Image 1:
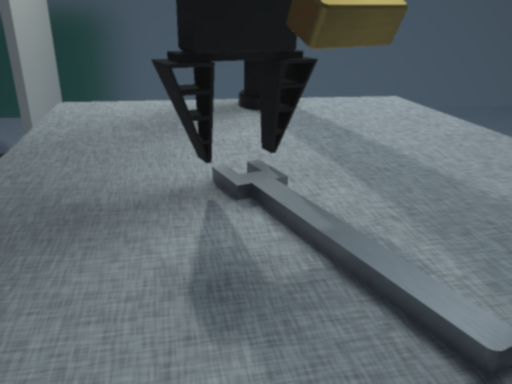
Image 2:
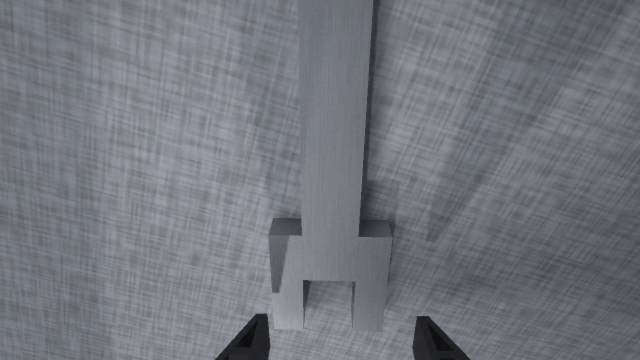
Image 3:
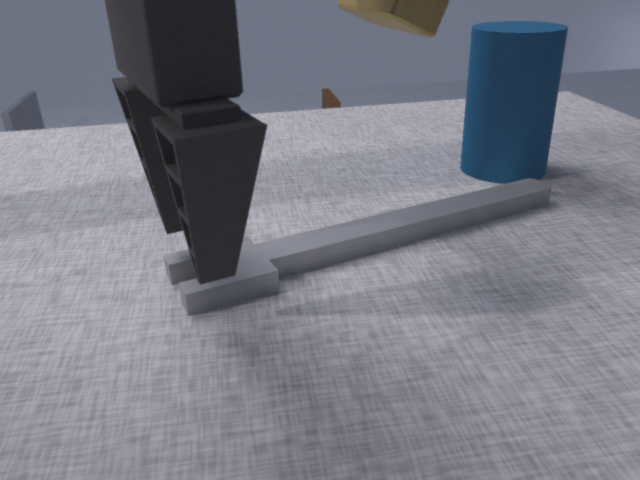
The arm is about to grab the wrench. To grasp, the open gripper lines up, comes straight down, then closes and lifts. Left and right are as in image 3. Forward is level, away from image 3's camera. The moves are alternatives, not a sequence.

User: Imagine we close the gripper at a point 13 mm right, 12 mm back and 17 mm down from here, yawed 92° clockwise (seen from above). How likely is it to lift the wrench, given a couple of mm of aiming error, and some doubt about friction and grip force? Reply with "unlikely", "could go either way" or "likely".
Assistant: could go either way

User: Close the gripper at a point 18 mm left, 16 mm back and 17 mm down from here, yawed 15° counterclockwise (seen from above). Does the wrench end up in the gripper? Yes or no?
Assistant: No

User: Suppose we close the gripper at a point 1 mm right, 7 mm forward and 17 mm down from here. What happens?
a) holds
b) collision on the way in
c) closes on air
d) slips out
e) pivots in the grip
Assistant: e

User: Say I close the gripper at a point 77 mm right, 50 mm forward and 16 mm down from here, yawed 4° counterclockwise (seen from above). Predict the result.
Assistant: It's held firmly, and lifts cleanly.

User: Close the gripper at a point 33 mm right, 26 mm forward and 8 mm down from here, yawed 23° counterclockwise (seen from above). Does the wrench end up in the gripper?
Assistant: No.

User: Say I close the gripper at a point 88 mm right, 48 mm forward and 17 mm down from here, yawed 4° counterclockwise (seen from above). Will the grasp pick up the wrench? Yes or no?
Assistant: Yes

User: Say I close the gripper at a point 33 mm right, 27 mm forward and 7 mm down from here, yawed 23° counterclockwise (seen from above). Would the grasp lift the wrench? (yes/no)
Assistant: no

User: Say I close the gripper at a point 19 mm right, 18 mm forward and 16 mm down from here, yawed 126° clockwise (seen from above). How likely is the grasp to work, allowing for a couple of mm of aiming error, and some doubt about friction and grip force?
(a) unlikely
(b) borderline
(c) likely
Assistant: a

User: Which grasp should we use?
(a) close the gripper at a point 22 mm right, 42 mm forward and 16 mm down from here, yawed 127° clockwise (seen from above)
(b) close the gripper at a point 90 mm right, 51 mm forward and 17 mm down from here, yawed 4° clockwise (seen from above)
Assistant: (b)

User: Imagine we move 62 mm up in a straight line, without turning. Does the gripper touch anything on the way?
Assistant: No
